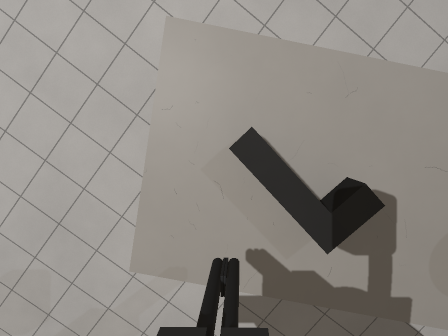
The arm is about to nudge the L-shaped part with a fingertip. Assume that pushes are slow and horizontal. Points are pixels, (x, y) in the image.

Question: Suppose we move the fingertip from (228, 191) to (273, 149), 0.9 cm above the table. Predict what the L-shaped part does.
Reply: It slides, and turns clockwise by about 25° (seen from above).
